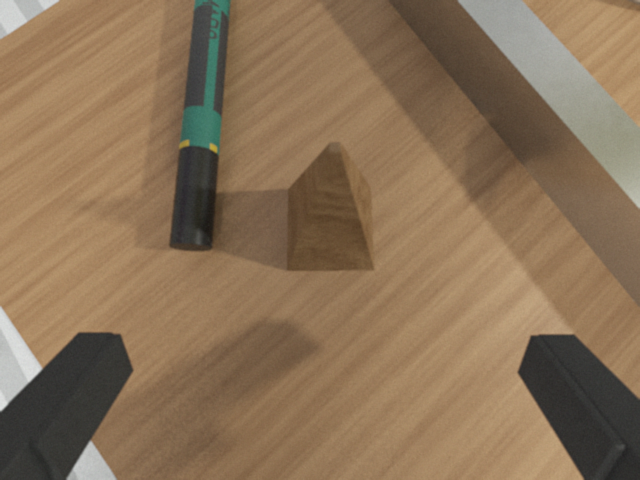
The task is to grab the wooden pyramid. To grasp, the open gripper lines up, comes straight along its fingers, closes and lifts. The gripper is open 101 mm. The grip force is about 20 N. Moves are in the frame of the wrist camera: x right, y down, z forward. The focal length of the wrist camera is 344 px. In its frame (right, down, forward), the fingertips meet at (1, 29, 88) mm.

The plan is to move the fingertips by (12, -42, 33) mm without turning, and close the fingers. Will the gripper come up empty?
No

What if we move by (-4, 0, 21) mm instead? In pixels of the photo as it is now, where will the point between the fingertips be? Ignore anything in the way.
(309, 330)
